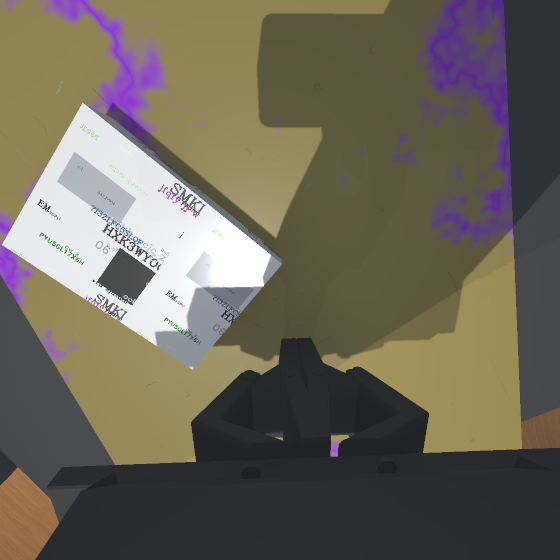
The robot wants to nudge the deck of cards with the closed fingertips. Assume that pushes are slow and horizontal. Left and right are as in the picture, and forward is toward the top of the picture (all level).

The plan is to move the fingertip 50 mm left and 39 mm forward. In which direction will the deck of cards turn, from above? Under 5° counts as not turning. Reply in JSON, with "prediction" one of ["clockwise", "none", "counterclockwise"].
{"prediction": "none"}

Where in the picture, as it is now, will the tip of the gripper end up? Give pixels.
(188, 284)
